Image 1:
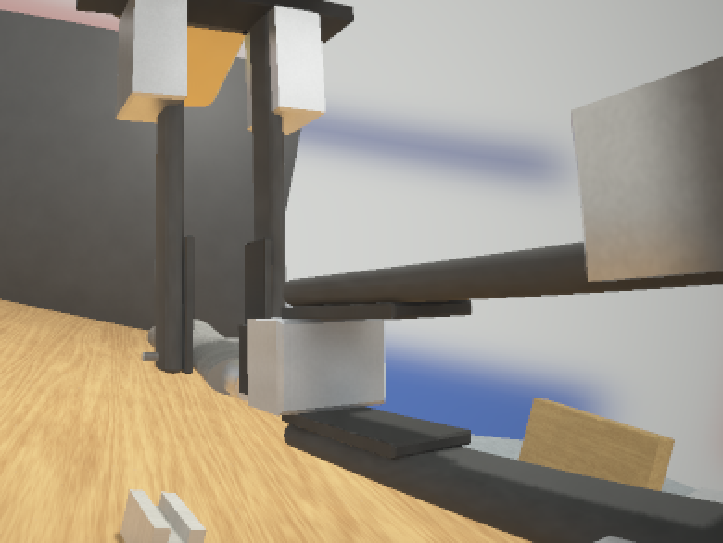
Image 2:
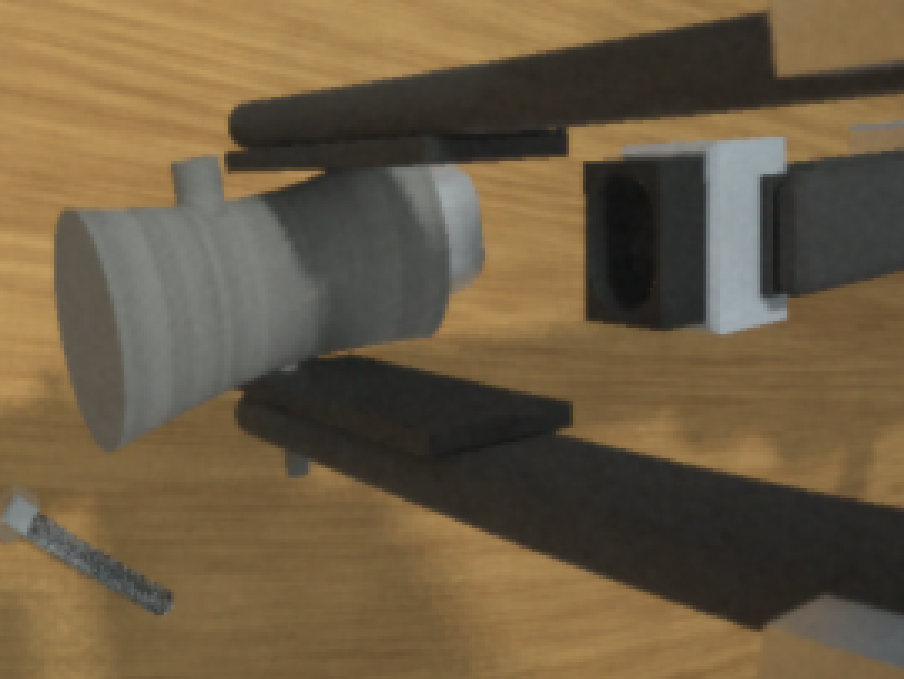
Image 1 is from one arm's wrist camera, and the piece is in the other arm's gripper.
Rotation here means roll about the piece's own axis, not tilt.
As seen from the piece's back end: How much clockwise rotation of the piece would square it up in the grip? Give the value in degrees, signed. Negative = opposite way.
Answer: +1
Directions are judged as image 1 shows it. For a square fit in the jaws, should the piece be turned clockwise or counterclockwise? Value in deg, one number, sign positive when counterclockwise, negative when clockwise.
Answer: +1
